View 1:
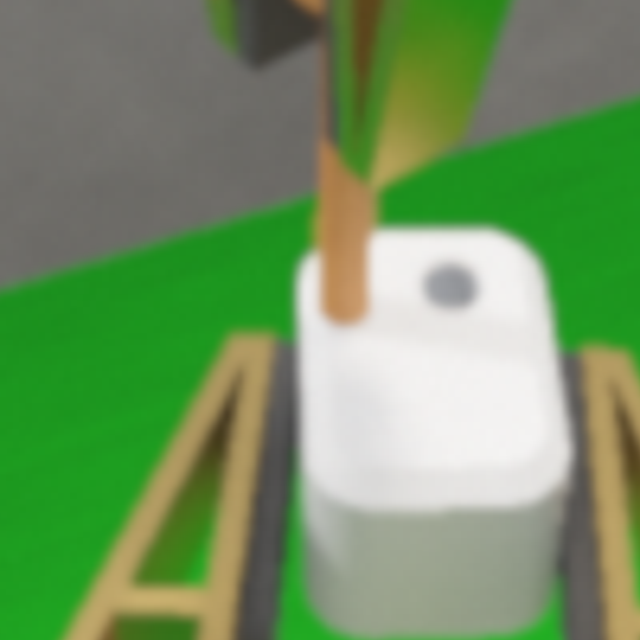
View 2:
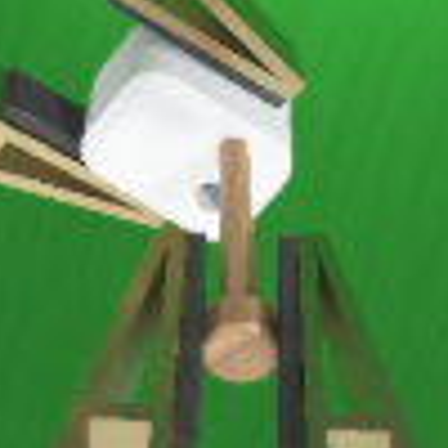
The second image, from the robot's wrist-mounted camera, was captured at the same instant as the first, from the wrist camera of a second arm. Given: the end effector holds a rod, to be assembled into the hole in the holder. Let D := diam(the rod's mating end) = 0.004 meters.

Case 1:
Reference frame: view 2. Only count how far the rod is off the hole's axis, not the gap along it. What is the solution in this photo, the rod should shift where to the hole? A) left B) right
A
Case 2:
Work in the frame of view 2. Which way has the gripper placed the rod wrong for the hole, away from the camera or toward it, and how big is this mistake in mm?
Toward the camera, 8 mm.
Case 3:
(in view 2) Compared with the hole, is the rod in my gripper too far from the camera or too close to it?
It's too close to the camera.
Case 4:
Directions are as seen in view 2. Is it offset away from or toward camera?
Toward
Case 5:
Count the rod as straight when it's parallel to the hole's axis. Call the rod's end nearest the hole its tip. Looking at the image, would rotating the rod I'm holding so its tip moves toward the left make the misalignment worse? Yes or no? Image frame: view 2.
Yes
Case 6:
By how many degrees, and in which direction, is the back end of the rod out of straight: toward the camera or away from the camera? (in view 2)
2°, away from the camera
